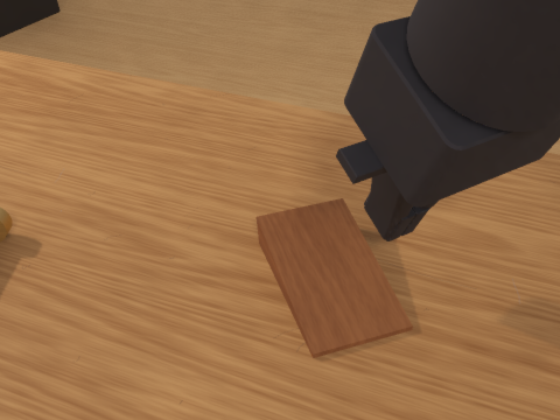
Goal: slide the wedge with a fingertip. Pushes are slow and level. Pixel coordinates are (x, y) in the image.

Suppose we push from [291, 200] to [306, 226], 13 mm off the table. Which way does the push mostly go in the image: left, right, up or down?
down

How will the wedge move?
It slides along with almost no turn.
